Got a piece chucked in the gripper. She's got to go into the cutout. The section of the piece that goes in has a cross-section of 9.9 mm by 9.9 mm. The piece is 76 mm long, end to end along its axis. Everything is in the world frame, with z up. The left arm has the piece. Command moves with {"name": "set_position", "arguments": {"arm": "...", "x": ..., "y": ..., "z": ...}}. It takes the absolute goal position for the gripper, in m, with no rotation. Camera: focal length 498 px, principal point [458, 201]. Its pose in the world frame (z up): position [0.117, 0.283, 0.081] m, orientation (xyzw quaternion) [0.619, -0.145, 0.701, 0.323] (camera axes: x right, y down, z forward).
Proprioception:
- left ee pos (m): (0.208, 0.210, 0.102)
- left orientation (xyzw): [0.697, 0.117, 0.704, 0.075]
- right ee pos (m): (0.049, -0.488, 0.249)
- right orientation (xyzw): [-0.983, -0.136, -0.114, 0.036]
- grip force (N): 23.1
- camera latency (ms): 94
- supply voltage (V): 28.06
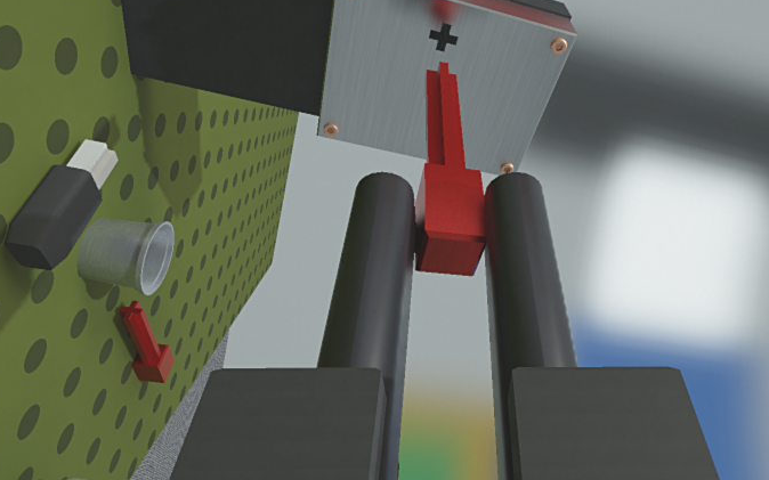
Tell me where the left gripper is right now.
(0.208, 0.210, 0.102)

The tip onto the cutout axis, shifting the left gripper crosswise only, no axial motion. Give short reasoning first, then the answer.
Now at (0.208, 0.210, 0.102)
Move by (0.000, 0.002, 0.000)
x: 0.208 + 0.000 = 0.208
y: 0.210 + 0.002 = 0.212
z: 0.102 + 0.000 = 0.102
Final answer: {"name": "set_position", "arguments": {"arm": "left", "x": 0.208, "y": 0.212, "z": 0.102}}

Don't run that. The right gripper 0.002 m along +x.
{"name": "set_position", "arguments": {"arm": "right", "x": 0.051, "y": -0.488, "z": 0.249}}
